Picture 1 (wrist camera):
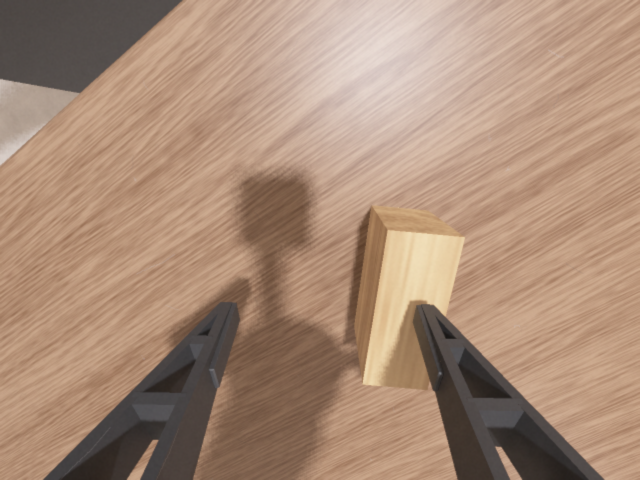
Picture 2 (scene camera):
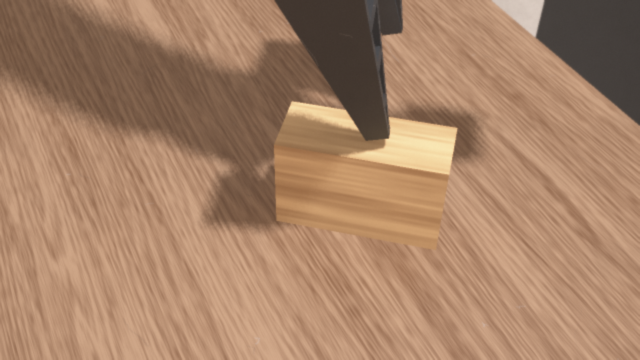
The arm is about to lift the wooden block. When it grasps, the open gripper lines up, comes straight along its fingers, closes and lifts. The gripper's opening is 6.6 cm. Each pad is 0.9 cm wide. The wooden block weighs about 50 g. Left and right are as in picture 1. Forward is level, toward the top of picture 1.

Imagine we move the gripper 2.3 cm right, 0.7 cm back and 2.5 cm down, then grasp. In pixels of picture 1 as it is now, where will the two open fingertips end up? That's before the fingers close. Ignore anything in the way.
(304, 295) and (448, 296)

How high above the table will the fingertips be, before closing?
2.3 cm

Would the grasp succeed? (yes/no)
yes
